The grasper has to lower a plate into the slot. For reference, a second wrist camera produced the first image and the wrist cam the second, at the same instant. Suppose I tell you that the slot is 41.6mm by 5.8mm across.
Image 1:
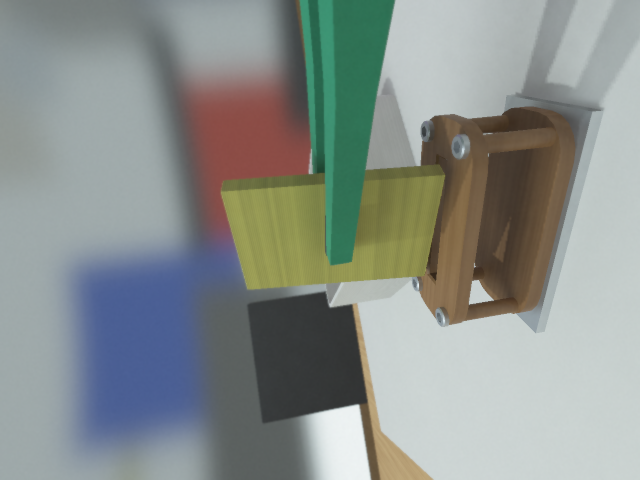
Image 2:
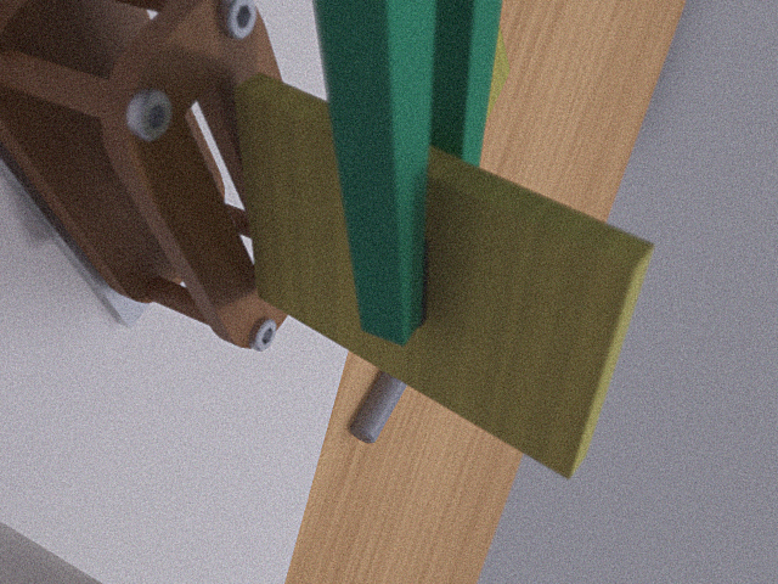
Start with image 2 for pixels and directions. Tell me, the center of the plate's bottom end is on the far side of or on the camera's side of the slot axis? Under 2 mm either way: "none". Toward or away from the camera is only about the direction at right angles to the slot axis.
none

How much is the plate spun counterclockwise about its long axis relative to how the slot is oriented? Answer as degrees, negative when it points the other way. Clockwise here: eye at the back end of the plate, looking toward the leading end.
-16

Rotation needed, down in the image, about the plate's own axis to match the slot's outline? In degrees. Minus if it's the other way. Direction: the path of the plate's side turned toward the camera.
16

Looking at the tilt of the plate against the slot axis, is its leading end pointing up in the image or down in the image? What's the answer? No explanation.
up

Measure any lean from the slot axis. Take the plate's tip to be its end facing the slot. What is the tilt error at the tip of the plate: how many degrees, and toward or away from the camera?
4° away from the camera

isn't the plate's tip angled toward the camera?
no

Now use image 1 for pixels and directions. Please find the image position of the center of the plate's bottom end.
(431, 225)

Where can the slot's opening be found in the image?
(436, 223)

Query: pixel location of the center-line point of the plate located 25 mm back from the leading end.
(352, 231)

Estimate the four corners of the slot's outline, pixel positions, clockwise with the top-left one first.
(437, 156), (446, 161), (435, 282), (427, 273)

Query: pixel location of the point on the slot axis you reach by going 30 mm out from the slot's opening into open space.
(344, 235)

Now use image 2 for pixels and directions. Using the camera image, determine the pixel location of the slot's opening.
(241, 198)

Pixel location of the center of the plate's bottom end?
(257, 194)

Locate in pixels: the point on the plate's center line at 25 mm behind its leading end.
(383, 259)

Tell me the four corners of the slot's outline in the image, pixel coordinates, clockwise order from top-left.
(211, 88), (282, 259), (265, 284), (188, 116)

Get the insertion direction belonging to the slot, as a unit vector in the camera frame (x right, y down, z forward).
[-0.87, -0.33, 0.36]

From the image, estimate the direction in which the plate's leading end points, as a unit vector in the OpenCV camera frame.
[-0.80, -0.43, 0.41]

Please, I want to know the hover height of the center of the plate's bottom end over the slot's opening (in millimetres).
2 mm

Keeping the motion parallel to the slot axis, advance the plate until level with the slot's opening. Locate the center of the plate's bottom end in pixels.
(247, 190)

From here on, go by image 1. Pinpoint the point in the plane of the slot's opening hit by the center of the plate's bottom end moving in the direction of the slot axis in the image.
(438, 224)
